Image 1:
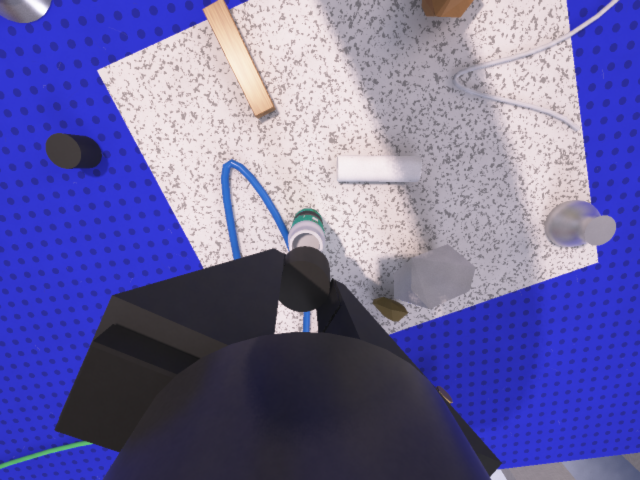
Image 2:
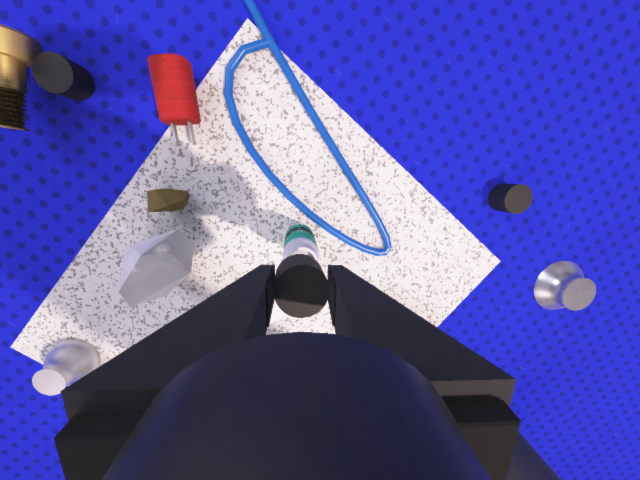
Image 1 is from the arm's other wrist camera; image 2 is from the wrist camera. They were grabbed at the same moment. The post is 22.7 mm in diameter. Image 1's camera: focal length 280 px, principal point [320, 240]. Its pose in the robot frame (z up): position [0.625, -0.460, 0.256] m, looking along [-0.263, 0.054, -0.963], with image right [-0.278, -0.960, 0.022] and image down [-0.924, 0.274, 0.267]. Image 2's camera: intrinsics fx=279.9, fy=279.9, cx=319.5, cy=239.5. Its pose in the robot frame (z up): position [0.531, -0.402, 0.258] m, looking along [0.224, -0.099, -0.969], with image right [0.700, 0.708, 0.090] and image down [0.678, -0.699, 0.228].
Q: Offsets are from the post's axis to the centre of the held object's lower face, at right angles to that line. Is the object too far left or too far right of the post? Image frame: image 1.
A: right
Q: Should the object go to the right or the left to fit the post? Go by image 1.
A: It should go to the left.
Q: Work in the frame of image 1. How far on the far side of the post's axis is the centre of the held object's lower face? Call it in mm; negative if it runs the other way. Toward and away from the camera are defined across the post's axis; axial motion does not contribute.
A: +3.2
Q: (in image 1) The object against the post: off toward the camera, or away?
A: away
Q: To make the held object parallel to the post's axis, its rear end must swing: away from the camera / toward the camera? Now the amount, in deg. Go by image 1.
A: toward, 1 deg
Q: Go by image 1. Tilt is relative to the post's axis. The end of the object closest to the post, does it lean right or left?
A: It leans right.
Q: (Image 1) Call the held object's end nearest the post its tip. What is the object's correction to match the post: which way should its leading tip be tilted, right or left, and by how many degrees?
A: Left, 3 degrees
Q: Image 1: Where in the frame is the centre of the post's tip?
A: [305, 246]
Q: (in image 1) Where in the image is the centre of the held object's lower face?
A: [305, 269]
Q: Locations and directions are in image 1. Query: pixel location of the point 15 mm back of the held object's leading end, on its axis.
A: [303, 280]
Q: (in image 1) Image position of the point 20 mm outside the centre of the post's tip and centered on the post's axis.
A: [304, 256]
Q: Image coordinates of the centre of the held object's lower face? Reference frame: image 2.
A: [299, 277]
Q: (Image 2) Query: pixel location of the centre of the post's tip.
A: [301, 263]
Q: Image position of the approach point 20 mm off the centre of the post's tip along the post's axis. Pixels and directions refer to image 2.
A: [302, 273]
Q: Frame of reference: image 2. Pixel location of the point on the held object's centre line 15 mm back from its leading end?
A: [301, 286]
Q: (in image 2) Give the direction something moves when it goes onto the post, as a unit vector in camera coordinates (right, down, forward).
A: [-0.09, -0.23, 0.97]
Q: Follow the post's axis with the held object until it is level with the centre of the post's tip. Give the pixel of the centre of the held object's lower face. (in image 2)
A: [298, 259]
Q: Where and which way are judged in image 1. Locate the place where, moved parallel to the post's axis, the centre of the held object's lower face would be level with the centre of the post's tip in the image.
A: [306, 251]
